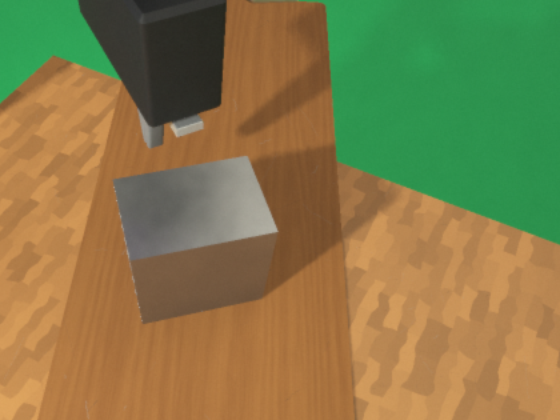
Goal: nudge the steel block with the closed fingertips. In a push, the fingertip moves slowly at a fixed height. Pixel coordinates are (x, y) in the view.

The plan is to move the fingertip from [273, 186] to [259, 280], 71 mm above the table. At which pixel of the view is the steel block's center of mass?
[192, 243]

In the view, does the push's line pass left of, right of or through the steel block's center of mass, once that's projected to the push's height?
Right of it

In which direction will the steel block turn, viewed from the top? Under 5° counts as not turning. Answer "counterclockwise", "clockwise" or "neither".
clockwise
